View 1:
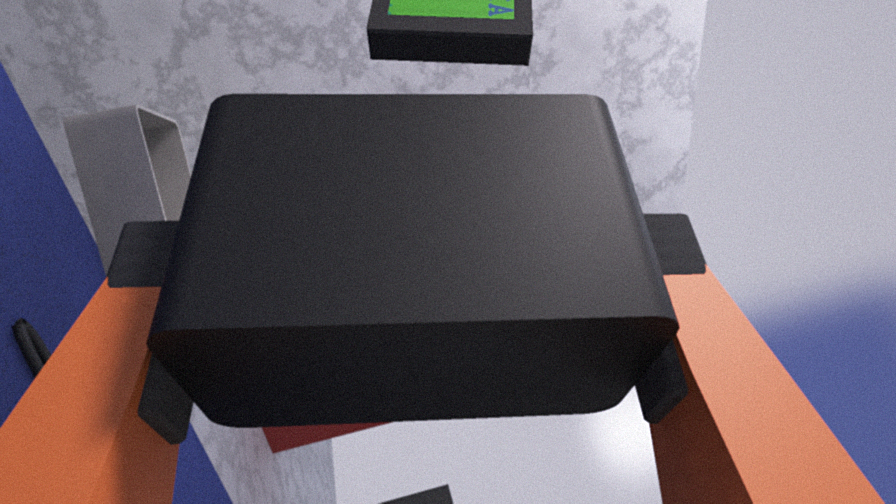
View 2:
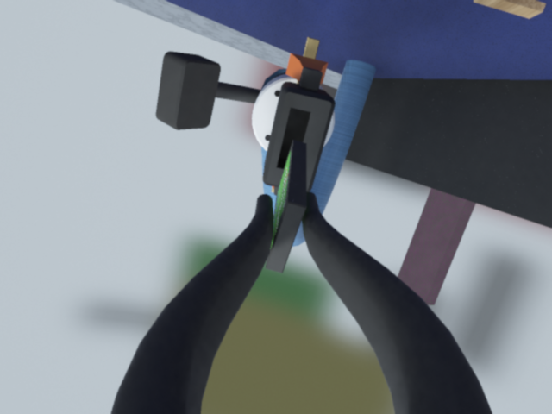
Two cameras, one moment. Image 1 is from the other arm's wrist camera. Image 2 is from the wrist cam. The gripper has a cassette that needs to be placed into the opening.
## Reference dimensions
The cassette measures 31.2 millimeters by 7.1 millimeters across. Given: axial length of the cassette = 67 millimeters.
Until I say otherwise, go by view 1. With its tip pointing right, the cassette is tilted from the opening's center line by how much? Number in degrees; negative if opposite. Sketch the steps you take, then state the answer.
Tip at (449, 49)
10 mm back along its center line: (451, 17)
If it were straight, that would be at (446, 18)
The difference has a component of 5.7 px right
At about 4.98 px/mm, that's 5.7 / 4.98 = 1.1 mm
Its back end leans asin(1.1 / 10) = 6° that way, so its tip points left
So: -6

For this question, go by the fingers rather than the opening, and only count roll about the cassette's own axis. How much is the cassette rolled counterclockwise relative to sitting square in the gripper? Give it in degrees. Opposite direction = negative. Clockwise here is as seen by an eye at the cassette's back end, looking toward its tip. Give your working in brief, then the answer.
Across its tip, its midline runs from (370, 46) to (528, 52)
Square in the fingers, that would run from (371, 24) to (521, 72)
So it's rolled about 18° clockwise
So: -18

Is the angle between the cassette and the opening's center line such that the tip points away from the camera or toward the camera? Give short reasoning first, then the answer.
Tip at (449, 49)
10 mm back along its center line: (451, 17)
If it were straight, that would be at (446, 18)
The difference has a component of 1.4 px toward the camera
At about 4.53 px/mm, that's 1.4 / 4.53 = 0.3 mm
Its back end leans asin(0.3 / 10) = 2° that way, so its tip points away from the camera
So: away

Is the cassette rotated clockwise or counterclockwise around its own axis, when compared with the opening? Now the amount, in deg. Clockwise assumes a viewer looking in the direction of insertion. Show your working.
Across its tip, its midline runs from (370, 46) to (528, 52)
Matched to the opening, that would run from (370, 43) to (527, 55)
So it's rolled about 3° clockwise
So: 3 deg clockwise

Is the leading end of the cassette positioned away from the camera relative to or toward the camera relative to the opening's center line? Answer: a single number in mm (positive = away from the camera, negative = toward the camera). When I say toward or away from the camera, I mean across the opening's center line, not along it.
+0.8
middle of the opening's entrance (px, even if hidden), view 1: (404, 145)
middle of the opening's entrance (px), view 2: (293, 140)
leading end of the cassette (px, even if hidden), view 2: (291, 168)
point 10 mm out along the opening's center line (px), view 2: (293, 144)
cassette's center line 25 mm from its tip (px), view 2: (289, 189)
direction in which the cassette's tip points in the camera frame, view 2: [0.07, -0.48, 0.87]
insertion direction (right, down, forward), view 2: [0.01, -0.39, 0.92]
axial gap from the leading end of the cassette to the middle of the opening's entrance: 26.0 mm
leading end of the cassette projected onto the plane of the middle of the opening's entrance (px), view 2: (289, 155)
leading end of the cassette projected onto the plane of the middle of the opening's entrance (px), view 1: (458, 146)

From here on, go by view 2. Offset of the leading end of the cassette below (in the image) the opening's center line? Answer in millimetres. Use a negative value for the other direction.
+8.7

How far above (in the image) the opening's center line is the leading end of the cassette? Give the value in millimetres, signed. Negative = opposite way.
-8.7
